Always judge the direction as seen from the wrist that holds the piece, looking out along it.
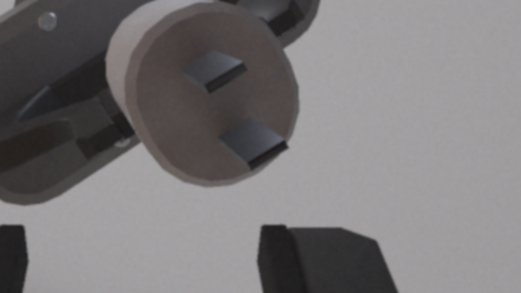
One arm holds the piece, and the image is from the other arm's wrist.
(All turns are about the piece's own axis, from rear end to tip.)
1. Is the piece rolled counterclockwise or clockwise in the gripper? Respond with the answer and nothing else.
Counterclockwise
